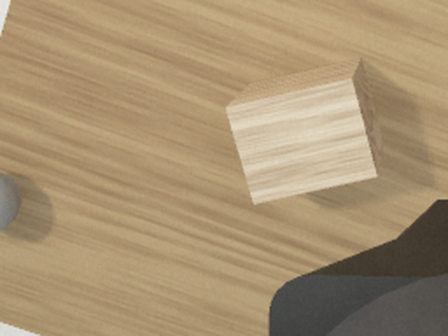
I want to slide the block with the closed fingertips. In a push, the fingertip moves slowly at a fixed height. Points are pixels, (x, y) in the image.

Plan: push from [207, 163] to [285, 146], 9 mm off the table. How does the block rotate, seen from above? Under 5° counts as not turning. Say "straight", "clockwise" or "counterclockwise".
counterclockwise
